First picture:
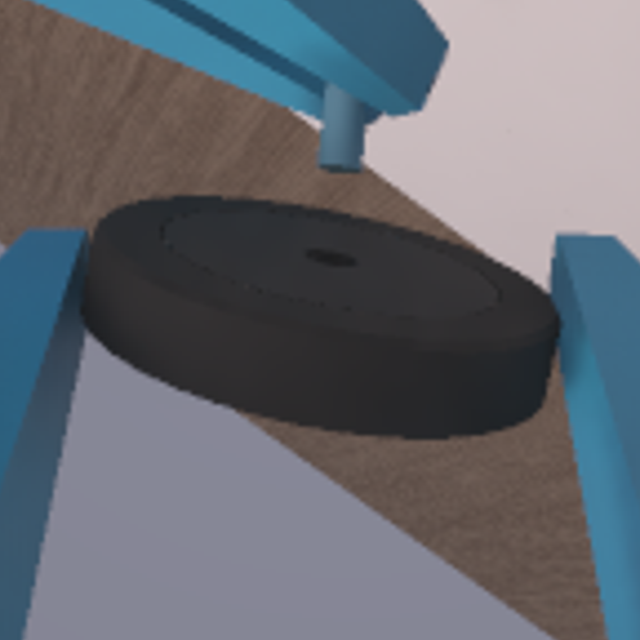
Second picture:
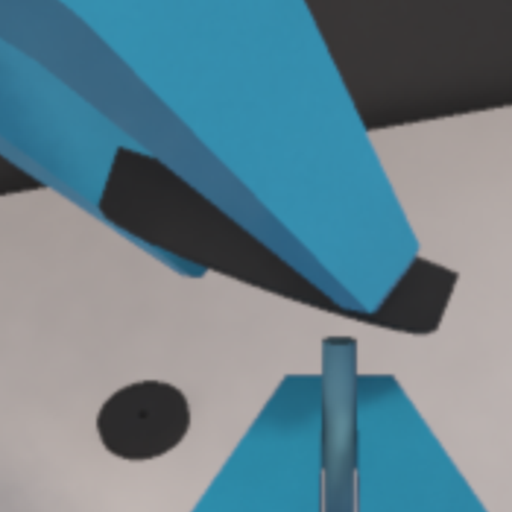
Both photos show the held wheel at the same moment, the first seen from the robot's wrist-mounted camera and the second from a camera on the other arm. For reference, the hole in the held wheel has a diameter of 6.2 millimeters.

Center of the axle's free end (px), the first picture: (339, 169)
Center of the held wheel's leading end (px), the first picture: (331, 258)
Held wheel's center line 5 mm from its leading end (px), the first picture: (322, 302)
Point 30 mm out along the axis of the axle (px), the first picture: (311, 428)
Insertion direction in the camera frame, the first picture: [0.10, -0.97, 0.24]
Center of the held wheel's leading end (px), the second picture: (270, 270)
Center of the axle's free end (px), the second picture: (339, 340)
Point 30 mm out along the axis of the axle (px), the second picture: (339, 141)
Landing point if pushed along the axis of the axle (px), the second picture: (271, 350)
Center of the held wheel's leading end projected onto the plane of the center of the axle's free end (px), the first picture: (342, 150)

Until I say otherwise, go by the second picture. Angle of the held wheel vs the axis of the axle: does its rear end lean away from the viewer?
Yes

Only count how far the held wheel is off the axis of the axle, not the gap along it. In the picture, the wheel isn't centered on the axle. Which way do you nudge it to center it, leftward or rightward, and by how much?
Rightward, 10.1 mm

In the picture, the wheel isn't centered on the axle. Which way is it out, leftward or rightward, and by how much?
Leftward, 10.1 mm

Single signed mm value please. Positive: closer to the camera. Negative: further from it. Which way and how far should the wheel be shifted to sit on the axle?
-5.1

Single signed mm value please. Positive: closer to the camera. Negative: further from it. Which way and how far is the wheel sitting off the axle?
5.1
